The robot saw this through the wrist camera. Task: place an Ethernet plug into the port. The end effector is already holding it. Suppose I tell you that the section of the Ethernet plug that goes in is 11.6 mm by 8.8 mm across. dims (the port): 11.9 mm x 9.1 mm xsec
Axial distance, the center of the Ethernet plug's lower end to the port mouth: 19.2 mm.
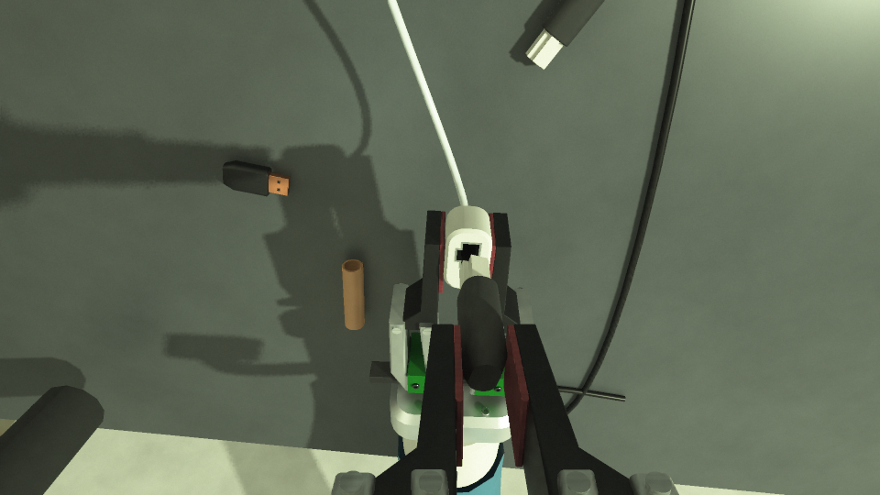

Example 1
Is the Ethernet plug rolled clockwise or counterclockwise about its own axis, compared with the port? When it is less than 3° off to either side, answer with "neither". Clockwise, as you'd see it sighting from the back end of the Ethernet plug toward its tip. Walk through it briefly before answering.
Across its tip, its midline runs from (463, 265) to (486, 270)
Matched to the port, that would run from (463, 267) to (486, 268)
So it's rolled about 12° clockwise
Answer: clockwise
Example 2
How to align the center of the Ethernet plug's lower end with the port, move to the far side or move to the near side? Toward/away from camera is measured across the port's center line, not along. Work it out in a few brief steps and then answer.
Tip at (474, 267), port at (470, 255)
Gap along the axis ≈ 19.2 mm
Pushed straight in, it lands at (473, 239)
Its miss has a component of 15.9 px to the near side
Scale that way ≈ 1.97 px/mm
Offset = 15.9 / 1.97 = 8.1 mm
Answer: far side
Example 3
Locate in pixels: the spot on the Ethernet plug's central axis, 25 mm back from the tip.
(478, 313)
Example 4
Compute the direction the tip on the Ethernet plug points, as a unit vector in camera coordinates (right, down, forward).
[0.01, -0.57, 0.82]
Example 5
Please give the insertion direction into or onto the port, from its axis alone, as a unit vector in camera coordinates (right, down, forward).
[0.02, -0.57, 0.82]
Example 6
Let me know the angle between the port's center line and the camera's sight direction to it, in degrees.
36°
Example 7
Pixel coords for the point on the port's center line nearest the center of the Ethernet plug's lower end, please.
(471, 284)
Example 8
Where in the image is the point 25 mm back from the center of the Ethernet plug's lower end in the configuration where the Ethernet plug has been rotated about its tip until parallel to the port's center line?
(477, 313)
